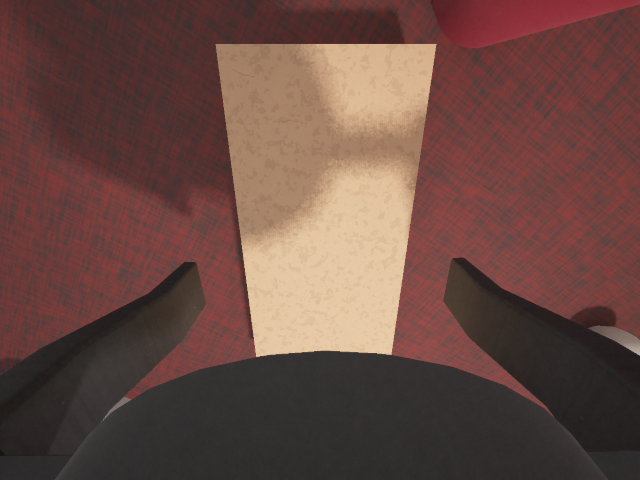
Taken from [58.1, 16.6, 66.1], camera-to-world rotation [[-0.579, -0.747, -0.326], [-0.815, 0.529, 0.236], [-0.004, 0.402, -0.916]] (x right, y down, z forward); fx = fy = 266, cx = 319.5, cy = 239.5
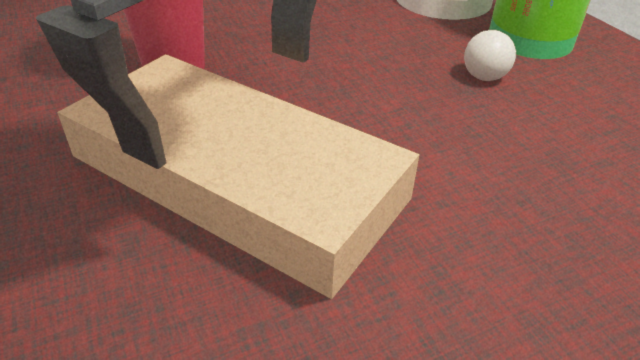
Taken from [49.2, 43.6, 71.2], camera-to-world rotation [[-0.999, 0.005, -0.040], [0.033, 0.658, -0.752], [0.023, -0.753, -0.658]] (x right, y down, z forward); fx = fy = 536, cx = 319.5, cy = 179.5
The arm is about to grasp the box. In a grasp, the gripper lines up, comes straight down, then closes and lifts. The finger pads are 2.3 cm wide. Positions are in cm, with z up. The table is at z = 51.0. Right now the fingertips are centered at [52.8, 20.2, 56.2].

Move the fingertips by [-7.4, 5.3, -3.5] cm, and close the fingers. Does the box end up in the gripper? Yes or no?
Yes

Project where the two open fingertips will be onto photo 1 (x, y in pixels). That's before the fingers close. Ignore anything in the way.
[245, 367] and [399, 366]

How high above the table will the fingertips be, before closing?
1.7 cm

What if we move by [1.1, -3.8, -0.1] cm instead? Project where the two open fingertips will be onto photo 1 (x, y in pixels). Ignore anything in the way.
[250, 216] and [524, 211]

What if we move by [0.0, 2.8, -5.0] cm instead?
[202, 262] and [371, 260]

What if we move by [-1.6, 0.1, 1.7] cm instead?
[211, 336] and [480, 333]

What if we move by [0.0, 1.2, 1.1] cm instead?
[169, 314] and [430, 311]

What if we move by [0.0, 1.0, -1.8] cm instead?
[202, 274] and [413, 271]

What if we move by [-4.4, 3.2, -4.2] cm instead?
[241, 319] and [403, 317]

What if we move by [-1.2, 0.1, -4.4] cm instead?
[243, 258] and [421, 255]
